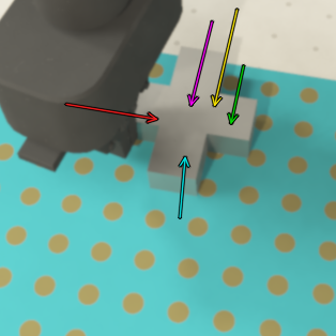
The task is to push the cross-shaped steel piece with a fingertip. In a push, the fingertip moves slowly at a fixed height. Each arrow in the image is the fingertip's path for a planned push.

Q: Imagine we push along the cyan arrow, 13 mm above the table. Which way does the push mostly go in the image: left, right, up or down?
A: up

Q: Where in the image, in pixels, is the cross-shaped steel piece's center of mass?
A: (188, 118)

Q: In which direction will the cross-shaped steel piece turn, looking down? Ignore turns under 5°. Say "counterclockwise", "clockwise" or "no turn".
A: no turn
